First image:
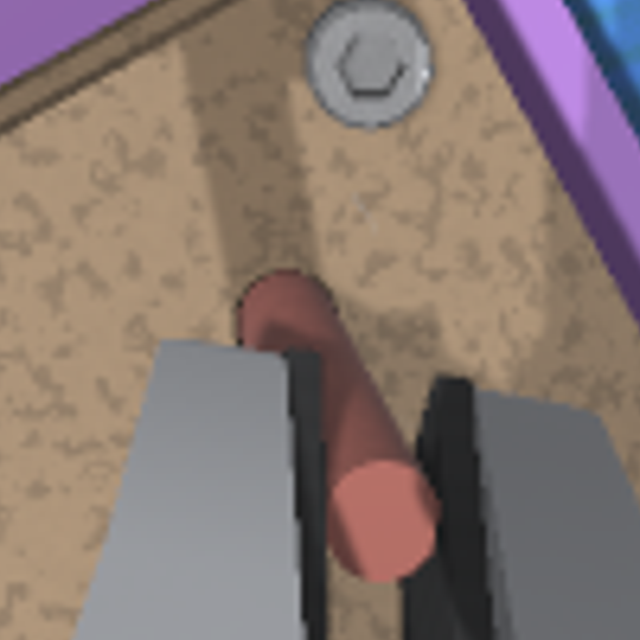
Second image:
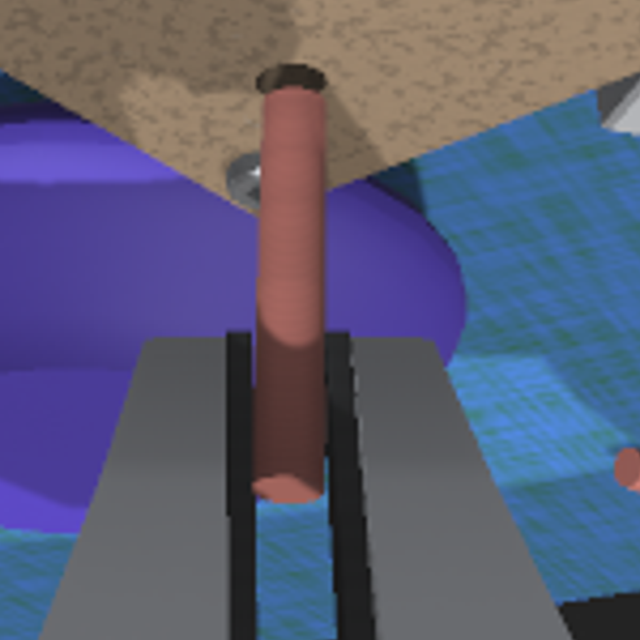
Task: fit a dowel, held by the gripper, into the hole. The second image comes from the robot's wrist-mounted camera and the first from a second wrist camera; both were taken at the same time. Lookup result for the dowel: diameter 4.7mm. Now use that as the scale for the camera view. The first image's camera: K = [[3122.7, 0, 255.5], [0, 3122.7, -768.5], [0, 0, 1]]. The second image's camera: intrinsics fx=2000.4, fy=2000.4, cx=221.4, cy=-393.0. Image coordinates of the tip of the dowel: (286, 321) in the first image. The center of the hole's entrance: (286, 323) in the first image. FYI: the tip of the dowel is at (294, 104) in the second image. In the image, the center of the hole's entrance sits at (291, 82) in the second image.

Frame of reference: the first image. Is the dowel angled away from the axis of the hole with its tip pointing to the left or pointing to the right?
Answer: left
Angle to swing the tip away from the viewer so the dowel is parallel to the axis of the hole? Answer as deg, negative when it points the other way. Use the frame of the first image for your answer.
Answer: 1
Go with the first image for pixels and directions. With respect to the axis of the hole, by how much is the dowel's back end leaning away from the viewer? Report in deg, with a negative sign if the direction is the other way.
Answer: 1
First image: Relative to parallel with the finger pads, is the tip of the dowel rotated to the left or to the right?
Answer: left
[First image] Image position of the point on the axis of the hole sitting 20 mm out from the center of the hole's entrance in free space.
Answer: (333, 458)
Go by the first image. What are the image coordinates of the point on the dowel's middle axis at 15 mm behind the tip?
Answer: (334, 422)
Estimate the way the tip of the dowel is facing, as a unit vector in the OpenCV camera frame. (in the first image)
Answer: [-0.13, 0.05, 0.99]
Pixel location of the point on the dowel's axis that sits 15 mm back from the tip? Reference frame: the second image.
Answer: (291, 304)
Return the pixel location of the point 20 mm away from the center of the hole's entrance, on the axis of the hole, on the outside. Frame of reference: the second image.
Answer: (298, 352)
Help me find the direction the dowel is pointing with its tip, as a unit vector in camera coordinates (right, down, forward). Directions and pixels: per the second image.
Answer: [0.04, -0.72, 0.69]
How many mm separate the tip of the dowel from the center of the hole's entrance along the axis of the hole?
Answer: 1.5 mm
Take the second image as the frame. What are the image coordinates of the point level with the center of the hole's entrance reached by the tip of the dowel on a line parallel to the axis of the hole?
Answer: (294, 85)
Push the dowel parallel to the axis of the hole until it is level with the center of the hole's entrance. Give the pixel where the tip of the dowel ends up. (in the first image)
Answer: (283, 312)
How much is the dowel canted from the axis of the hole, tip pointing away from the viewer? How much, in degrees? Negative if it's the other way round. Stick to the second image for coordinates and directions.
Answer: 0
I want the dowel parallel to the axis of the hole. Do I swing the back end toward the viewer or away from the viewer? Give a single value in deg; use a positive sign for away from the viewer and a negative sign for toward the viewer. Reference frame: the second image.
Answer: 0
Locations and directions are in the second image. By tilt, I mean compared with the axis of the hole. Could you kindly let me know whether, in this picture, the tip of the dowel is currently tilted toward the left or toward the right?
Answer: The tip is tilted toward the right.
